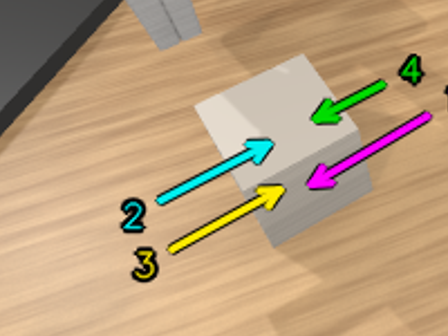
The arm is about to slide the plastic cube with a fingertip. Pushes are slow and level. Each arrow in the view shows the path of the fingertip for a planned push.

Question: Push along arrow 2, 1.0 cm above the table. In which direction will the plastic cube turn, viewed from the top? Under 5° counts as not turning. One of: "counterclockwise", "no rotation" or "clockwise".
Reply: clockwise
